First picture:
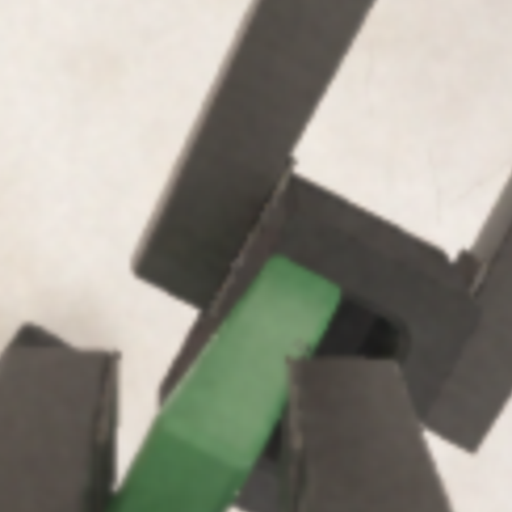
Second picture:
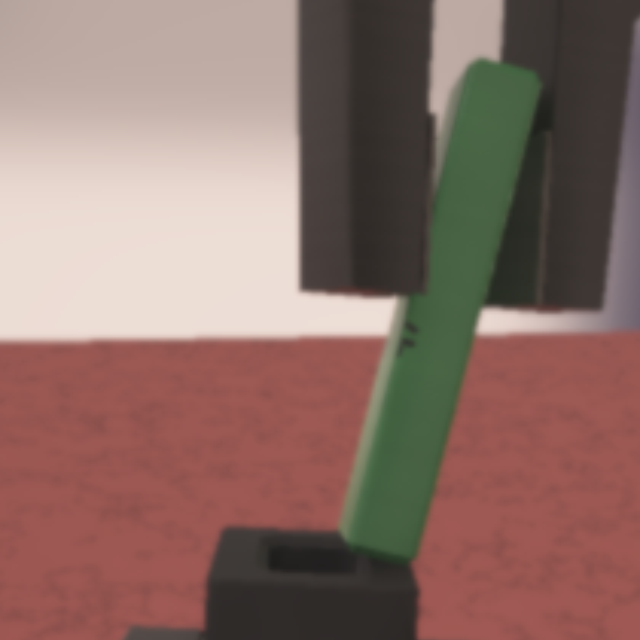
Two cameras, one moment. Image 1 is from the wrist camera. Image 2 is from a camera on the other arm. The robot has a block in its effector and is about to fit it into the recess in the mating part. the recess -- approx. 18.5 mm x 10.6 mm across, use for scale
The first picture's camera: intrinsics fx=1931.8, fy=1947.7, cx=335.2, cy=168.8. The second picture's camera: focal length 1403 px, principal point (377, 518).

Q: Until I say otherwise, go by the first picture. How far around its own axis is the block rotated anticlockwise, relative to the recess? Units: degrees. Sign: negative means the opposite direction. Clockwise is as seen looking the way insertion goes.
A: 2
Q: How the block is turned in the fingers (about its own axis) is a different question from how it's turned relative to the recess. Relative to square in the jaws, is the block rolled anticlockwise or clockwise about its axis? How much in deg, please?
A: clockwise, 24°
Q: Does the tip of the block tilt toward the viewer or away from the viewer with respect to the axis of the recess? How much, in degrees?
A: away, 4°
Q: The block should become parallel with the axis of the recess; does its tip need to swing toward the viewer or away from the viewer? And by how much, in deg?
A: toward, 4°
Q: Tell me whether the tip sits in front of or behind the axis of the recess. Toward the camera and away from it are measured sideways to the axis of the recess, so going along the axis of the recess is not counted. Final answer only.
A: in front
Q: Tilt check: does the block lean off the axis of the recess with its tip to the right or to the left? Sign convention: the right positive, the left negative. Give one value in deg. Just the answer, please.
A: 12
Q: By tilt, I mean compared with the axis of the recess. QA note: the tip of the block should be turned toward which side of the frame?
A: Left
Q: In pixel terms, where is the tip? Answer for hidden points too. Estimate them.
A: (275, 337)
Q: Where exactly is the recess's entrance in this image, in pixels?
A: (319, 388)
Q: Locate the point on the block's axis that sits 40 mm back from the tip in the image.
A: (196, 465)
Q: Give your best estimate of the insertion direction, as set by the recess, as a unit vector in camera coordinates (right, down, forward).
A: [-0.09, -0.19, 0.98]
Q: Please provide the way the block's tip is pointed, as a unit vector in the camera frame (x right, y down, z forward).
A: [0.13, -0.17, 0.98]
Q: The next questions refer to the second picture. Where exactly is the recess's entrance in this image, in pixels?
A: (312, 554)
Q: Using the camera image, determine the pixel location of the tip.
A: (374, 551)
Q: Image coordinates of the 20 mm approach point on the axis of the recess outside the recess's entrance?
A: (322, 380)
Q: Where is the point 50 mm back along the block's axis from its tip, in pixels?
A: (486, 116)
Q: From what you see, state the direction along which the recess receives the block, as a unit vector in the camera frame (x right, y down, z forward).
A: [-0.06, 0.98, 0.18]
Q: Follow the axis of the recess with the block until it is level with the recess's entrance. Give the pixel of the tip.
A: (373, 562)
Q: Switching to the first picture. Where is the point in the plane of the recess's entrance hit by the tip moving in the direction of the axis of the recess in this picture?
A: (274, 333)
